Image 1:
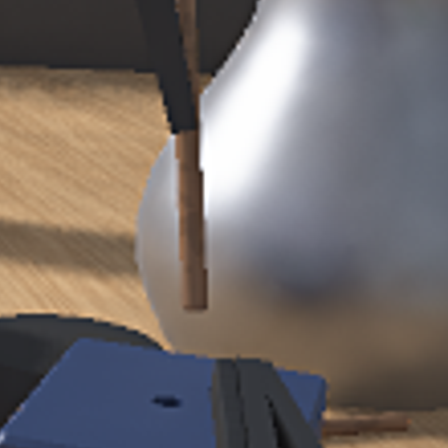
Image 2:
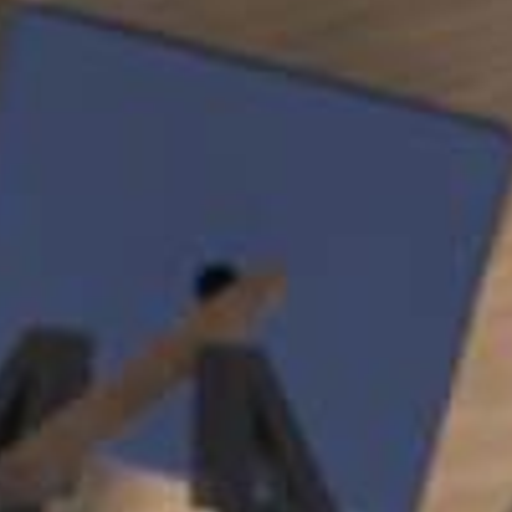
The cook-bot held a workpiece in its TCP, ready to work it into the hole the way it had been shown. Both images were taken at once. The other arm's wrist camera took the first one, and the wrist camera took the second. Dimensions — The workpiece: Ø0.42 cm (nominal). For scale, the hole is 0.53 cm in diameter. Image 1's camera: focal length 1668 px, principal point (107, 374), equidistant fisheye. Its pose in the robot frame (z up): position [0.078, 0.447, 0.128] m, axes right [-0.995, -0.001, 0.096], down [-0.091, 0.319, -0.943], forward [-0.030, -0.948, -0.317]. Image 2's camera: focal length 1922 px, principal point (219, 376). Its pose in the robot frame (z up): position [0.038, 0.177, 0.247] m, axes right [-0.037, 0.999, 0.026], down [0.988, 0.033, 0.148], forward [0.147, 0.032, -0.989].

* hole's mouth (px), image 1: (167, 401)
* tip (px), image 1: (195, 311)
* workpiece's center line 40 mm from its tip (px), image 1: (185, 67)
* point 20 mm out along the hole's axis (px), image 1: (180, 287)
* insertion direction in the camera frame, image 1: [-0.10, 0.94, 0.32]
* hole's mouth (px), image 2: (218, 286)
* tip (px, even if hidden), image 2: (271, 282)
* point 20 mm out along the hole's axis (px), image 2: (223, 306)
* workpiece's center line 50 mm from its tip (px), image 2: (96, 418)
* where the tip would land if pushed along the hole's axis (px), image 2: (263, 266)
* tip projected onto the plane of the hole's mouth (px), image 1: (183, 412)
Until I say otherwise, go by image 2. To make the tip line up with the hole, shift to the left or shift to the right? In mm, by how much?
left, 4.9 mm
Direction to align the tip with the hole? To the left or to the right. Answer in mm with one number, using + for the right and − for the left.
-4.9
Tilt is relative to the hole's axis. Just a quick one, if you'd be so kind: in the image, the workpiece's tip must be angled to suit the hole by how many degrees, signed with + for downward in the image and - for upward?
+7°
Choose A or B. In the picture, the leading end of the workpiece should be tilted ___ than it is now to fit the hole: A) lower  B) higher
A
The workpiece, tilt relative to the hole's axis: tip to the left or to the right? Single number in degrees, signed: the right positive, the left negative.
19
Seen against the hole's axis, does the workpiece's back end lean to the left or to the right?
left
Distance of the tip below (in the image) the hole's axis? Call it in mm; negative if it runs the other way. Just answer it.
-2.2
